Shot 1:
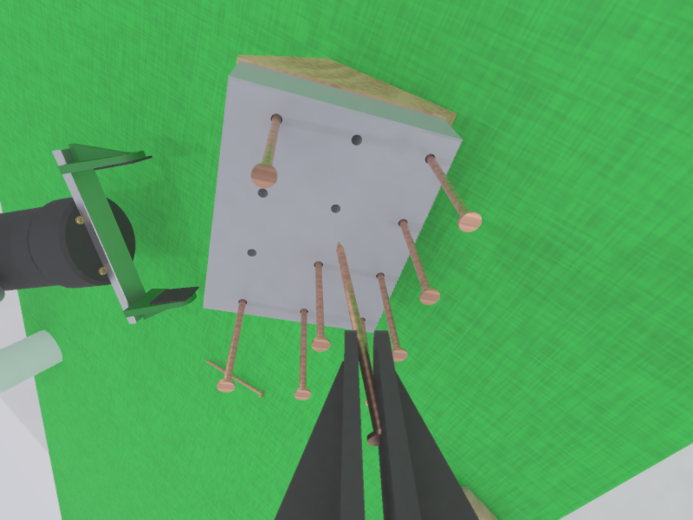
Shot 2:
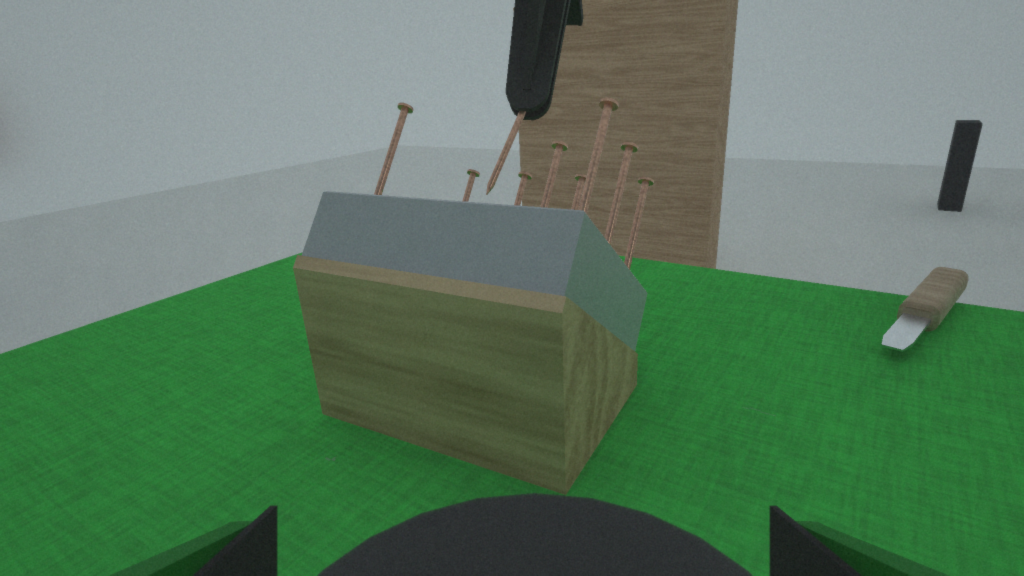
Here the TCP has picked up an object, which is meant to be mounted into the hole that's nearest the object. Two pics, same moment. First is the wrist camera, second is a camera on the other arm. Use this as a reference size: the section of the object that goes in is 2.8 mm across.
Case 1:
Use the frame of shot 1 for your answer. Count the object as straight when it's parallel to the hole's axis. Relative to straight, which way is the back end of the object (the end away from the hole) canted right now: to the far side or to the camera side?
Far side
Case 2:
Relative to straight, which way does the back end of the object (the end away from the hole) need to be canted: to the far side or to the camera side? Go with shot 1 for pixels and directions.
Camera side
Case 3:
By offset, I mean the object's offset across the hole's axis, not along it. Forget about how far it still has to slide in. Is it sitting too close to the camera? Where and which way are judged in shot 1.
No
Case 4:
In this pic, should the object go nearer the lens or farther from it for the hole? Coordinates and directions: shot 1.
Nearer
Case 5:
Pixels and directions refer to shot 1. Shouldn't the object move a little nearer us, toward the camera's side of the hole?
Yes
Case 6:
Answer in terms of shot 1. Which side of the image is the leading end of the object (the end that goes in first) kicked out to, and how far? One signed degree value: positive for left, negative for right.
4°
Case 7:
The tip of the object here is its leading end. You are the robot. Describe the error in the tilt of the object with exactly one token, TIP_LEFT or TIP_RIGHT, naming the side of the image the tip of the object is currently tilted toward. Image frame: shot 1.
TIP_LEFT
